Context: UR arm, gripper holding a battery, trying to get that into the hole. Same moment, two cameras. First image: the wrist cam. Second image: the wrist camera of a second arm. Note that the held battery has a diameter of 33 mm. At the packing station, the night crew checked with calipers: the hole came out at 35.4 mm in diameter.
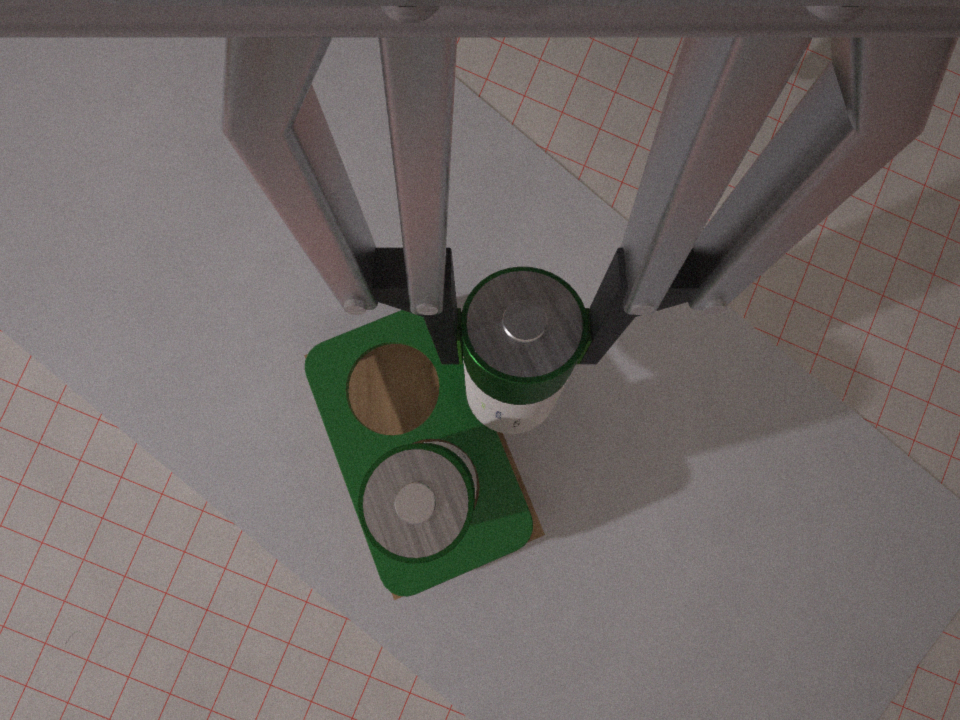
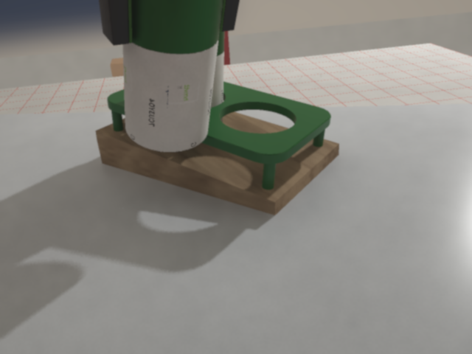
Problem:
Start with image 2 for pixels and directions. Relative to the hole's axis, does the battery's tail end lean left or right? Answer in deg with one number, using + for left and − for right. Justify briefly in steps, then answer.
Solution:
Tip at (167, 127)
30 mm back along its center line: (170, 59)
If it were straight, that would be at (163, 53)
The difference has a component of 8.0 px right
At about 2.75 px/mm, that's 8.0 / 2.75 = 2.9 mm
Its tail end leans asin(2.9 / 30) = 6° that way, so its tip points left
Answer: -6
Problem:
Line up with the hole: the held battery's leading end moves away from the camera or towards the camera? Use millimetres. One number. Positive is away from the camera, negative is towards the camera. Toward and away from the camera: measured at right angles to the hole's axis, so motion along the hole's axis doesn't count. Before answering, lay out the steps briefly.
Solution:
Tip at (167, 127), hole at (257, 116)
Gap along the axis ≈ 4.2 mm
Pushed straight in, it lands at (167, 136)
Its miss has a component of 21.6 px towards the camera
Scale that way ≈ 0.98 px/mm
Offset = 21.6 / 0.98 = 22.0 mm
Answer: 22.0
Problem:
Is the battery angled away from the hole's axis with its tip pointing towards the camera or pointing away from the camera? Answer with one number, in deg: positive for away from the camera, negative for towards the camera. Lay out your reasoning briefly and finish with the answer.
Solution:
Tip at (167, 127)
30 mm back along its center line: (170, 59)
If it were straight, that would be at (163, 53)
The difference has a component of 4.3 px towards the camera
At about 0.84 px/mm, that's 4.3 / 0.84 = 5.1 mm
Its tail end leans asin(5.1 / 30) = 10° that way, so its tip points away from the camera
Answer: 10
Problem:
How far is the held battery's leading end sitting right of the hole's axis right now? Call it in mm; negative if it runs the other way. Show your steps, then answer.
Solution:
Tip at (167, 127), hole at (257, 116)
Gap along the axis ≈ 4.2 mm
Pushed straight in, it lands at (167, 136)
Its miss has a component of 89.4 px left
Scale that way ≈ 2.31 px/mm
Offset = 89.4 / 2.31 = 38.7 mm
Answer: -38.7
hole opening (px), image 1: (392, 387)
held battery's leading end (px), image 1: (511, 389)
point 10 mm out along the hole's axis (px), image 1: (387, 385)
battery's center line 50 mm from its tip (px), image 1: (521, 338)
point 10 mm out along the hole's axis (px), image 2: (258, 95)
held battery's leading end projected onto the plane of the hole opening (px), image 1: (510, 390)
